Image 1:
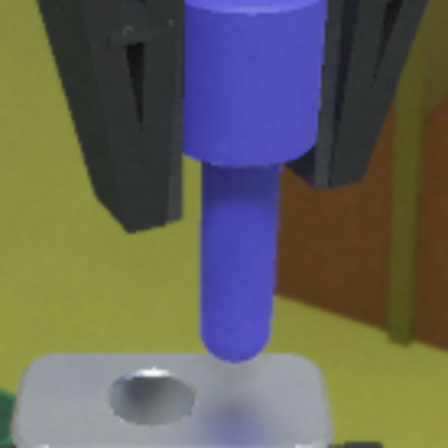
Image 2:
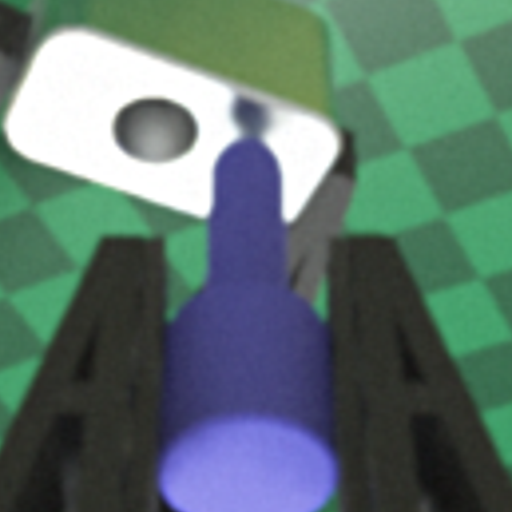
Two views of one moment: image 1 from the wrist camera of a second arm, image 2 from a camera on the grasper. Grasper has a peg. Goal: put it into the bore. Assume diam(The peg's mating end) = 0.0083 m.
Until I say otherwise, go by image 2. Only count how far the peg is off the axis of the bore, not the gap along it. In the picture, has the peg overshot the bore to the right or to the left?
It has overshot to the right.

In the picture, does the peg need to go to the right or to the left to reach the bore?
It needs to go to the left.

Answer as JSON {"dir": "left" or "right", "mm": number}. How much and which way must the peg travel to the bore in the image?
{"dir": "left", "mm": 10}
